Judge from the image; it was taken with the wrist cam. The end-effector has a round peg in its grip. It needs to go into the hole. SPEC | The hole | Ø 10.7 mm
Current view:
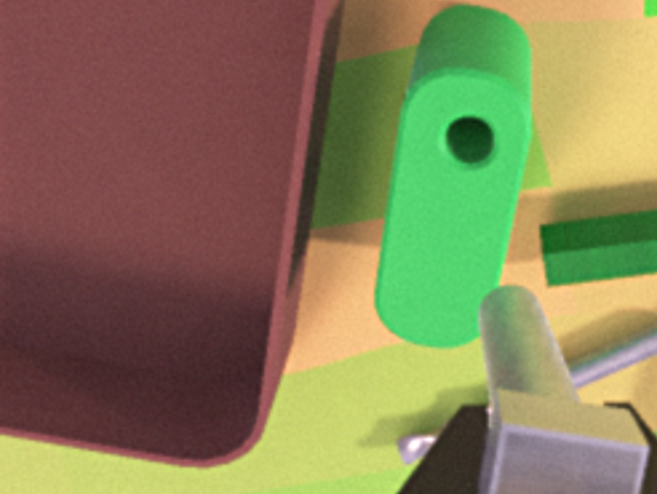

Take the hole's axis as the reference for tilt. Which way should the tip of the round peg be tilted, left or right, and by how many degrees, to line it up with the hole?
Right, 3 degrees
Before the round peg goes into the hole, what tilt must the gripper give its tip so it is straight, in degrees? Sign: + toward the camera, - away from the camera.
+18°
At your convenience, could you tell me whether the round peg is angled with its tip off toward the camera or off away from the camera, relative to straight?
Away
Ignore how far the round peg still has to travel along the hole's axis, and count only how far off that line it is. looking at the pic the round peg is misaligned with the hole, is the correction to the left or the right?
to the left
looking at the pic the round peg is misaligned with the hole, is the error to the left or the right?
to the right
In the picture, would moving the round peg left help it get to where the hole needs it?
Yes
